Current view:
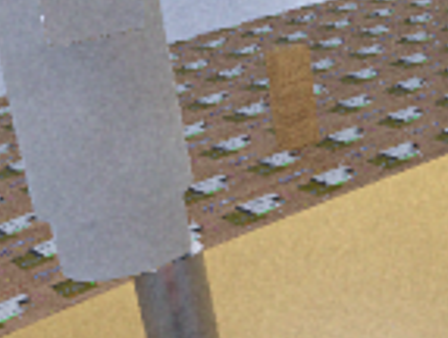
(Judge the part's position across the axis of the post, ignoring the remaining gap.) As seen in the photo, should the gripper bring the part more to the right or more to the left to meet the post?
It should bring it more to the right.
